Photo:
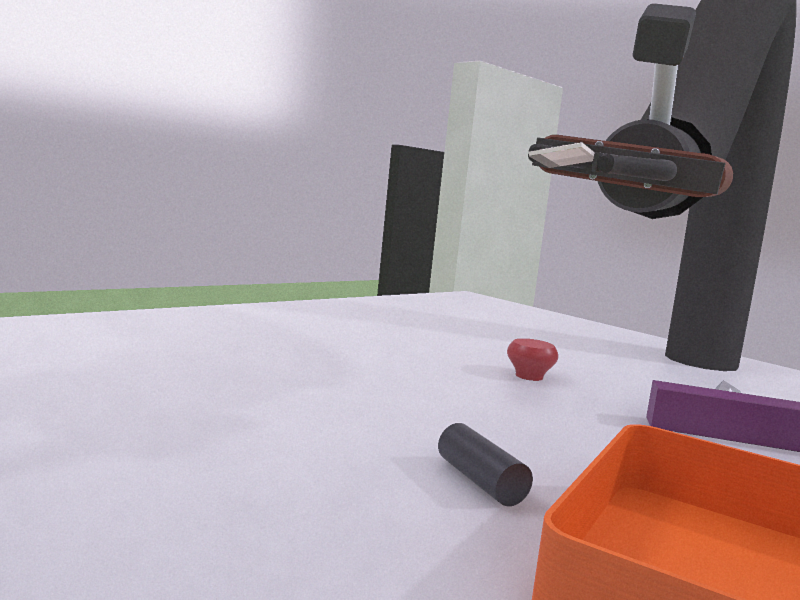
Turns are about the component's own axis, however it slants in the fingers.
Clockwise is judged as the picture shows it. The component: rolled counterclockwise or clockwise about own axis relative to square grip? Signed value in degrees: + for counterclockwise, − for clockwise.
17.4
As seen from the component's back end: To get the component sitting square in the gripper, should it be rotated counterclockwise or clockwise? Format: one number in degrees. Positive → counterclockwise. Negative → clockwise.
17.4
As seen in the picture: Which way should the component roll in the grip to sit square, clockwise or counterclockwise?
Clockwise
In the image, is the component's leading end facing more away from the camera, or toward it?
Toward
